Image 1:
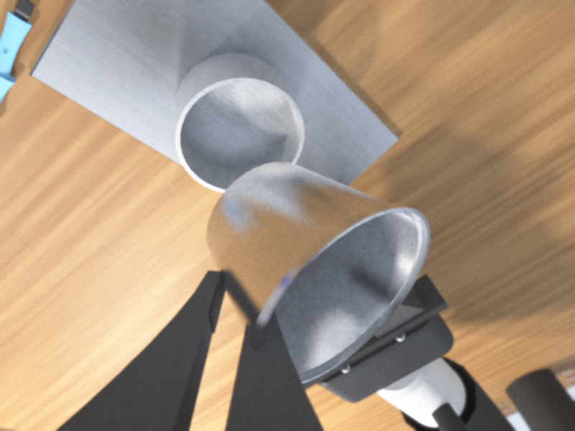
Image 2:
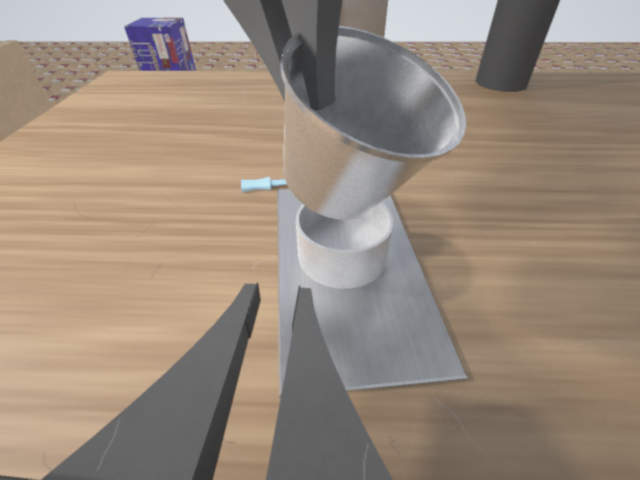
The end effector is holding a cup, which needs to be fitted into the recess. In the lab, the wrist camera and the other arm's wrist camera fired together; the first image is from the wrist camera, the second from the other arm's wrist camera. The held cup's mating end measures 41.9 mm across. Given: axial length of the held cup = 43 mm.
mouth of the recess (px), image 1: (242,141)
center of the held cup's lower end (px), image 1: (263,218)
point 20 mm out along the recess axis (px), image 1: (250,171)
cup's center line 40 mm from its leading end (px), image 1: (342,296)
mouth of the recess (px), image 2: (344,218)
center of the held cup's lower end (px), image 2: (333,177)
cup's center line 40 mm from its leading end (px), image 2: (374,93)
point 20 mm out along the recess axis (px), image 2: (345,183)
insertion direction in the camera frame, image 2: [0.01, 0.73, 0.68]
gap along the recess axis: 30.6 mm
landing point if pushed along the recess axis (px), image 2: (332,232)
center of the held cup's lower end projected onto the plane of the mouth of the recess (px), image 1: (250,168)

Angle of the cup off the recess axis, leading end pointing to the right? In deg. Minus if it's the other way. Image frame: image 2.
-18

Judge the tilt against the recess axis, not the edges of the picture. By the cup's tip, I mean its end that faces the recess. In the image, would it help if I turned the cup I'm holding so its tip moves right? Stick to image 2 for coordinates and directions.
Yes

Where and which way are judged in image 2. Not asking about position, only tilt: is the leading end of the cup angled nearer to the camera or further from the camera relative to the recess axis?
further

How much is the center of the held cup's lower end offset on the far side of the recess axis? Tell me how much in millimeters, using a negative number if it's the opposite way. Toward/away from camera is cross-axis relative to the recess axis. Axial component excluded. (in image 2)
-11.2

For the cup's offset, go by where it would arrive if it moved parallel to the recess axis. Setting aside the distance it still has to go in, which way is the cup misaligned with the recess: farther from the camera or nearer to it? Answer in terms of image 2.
Nearer
